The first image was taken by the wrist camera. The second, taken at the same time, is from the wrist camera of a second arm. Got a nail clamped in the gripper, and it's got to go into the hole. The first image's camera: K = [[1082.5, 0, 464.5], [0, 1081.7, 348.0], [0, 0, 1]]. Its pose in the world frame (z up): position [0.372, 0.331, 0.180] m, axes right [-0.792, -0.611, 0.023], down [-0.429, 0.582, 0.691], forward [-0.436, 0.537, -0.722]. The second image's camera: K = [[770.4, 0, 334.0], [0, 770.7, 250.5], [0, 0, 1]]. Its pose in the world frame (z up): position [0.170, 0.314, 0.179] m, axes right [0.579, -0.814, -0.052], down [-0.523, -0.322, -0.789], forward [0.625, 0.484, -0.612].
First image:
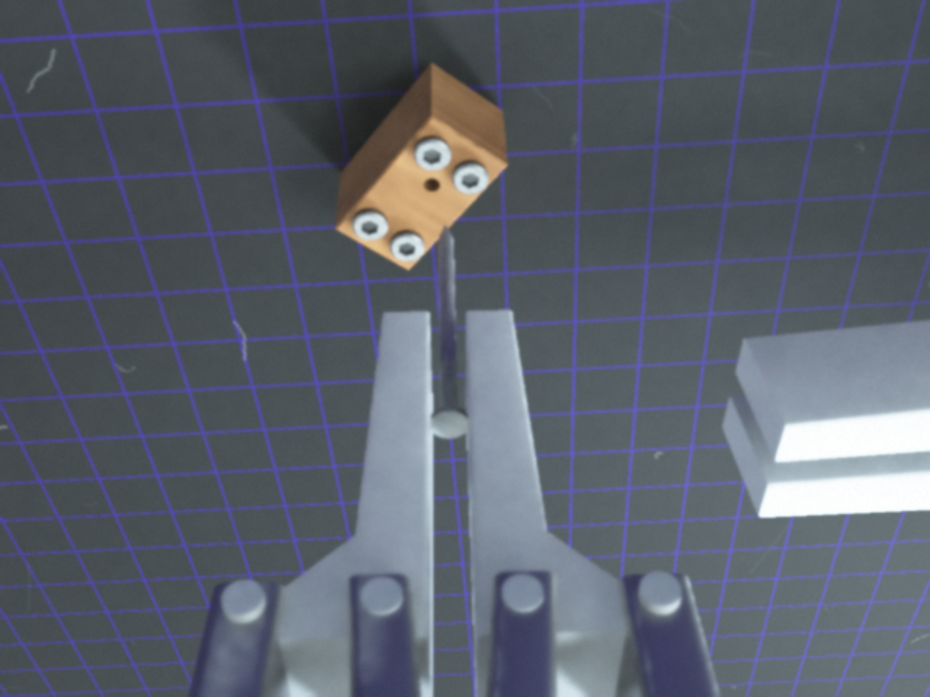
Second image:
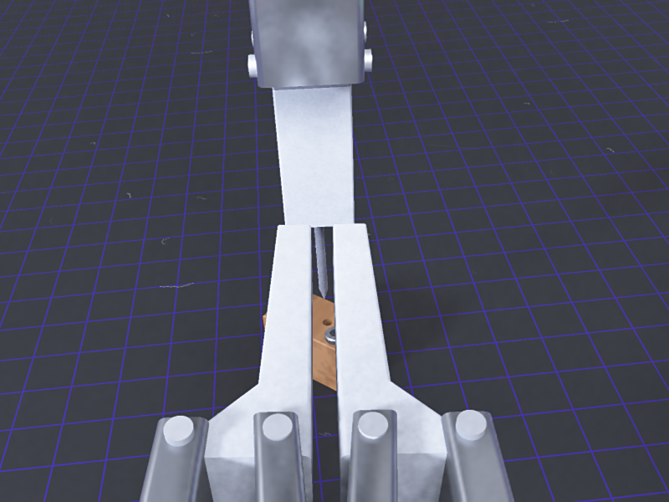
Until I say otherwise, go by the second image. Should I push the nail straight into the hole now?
Not yet. Move the nail 2.3 mm away from the viewer. Then slide it straight in.
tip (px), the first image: (445, 226)
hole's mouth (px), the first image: (432, 185)
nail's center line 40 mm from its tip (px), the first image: (448, 392)
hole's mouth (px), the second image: (327, 322)
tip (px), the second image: (324, 298)
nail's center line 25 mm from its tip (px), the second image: (319, 229)
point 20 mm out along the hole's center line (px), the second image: (323, 271)
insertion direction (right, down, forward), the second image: [0.05, 0.79, 0.61]
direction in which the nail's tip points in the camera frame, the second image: [0.05, 0.79, 0.61]
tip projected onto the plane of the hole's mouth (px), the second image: (326, 327)
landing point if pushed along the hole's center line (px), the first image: (444, 186)
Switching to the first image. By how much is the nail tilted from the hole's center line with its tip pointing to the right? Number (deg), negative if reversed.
0
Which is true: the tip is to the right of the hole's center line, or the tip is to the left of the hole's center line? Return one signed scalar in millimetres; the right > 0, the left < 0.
2.3
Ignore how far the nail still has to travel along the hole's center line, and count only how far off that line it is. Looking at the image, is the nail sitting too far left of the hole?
No
